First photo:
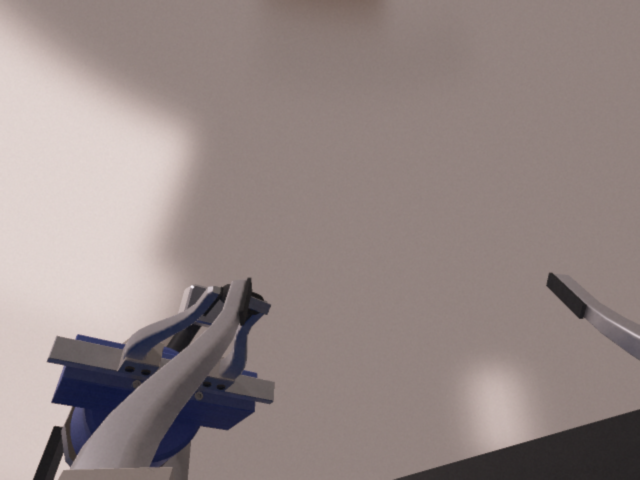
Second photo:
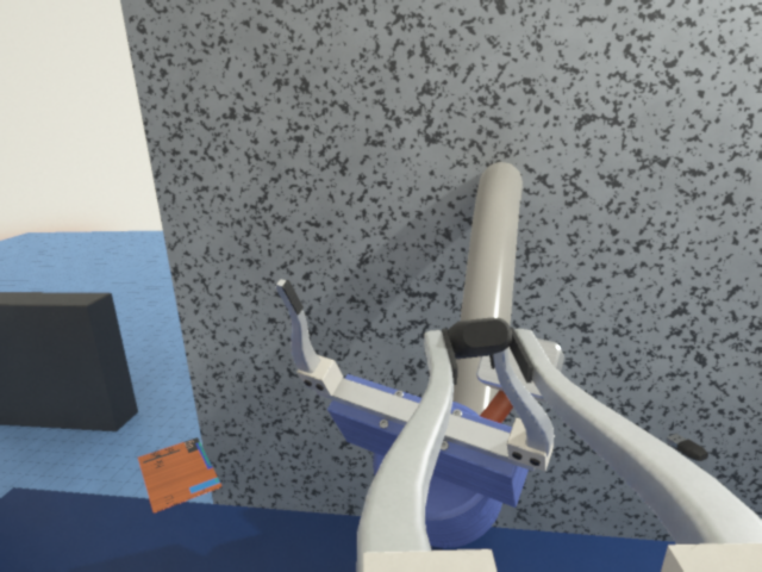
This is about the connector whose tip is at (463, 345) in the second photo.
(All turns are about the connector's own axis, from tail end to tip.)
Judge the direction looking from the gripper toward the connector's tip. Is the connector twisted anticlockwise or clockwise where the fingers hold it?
Anticlockwise
